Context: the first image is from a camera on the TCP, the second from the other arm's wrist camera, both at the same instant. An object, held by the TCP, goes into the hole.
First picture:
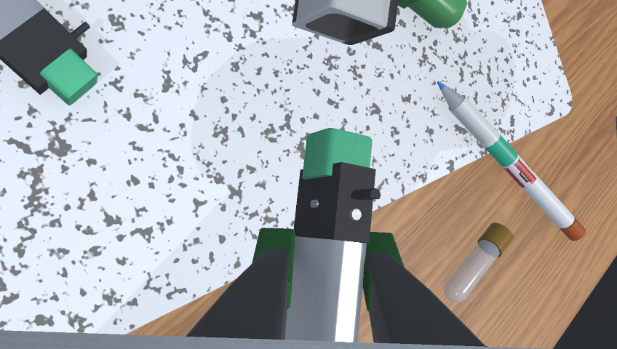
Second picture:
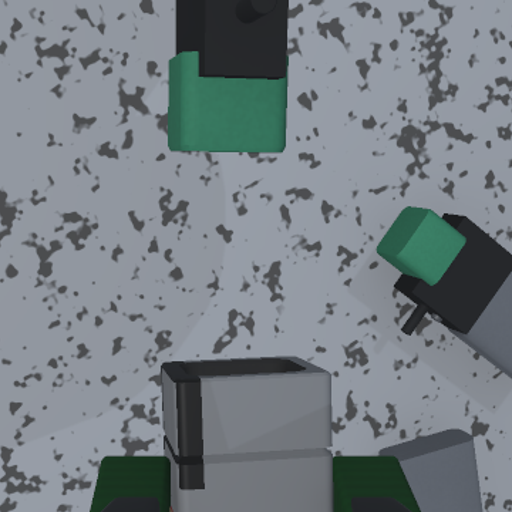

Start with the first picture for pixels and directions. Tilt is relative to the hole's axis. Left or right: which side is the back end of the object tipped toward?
Right

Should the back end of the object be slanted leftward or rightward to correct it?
It should be slanted leftward.

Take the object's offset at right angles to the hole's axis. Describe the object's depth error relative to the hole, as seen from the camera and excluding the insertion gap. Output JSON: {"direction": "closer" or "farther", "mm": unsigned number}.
{"direction": "closer", "mm": 1.5}

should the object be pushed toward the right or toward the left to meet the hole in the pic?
toward the left

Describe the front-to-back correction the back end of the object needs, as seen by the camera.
Leaning away from the camera
